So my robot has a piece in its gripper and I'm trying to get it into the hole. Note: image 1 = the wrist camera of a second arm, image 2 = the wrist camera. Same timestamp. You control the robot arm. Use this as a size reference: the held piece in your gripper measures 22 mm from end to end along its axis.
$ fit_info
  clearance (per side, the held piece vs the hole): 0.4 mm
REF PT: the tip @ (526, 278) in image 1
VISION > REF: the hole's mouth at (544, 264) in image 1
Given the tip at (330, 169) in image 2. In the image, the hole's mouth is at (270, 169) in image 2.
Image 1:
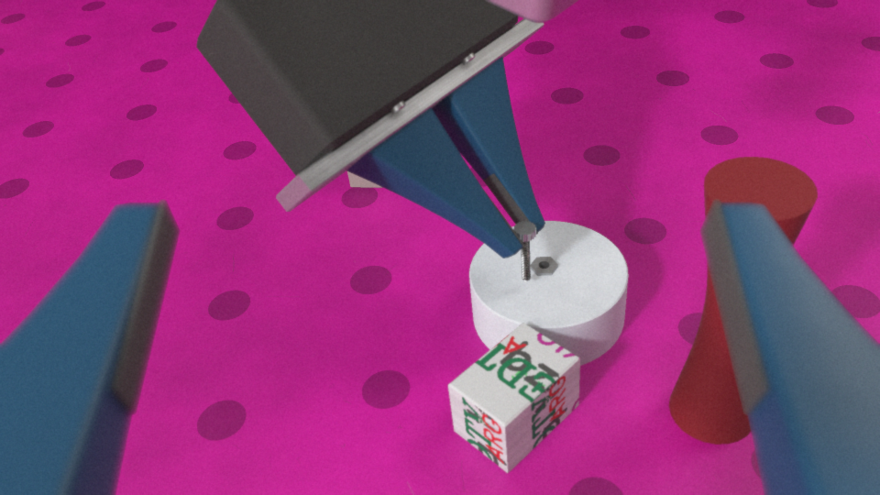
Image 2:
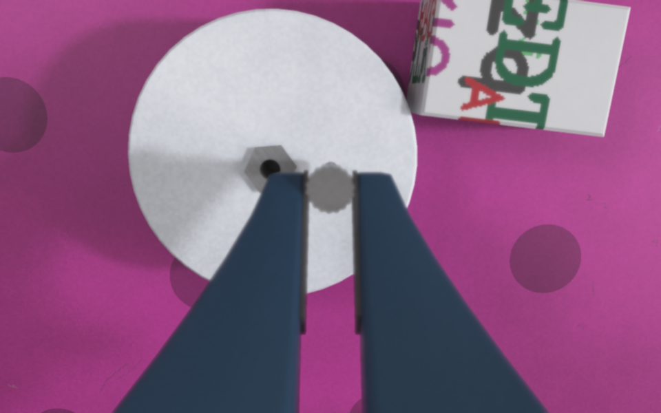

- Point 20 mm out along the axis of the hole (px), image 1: (543, 220)
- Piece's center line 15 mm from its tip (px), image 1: (525, 245)
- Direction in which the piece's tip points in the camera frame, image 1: [0.09, 0.75, 0.65]
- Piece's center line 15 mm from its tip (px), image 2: (330, 182)
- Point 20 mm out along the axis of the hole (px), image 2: (257, 186)
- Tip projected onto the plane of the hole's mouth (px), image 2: (330, 167)
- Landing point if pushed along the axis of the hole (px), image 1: (526, 283)
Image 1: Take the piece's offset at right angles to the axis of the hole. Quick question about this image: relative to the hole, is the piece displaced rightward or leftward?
It's displaced leftward.
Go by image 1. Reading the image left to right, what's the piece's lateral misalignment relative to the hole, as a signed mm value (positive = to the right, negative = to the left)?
-6.1 mm
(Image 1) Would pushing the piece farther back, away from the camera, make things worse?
No
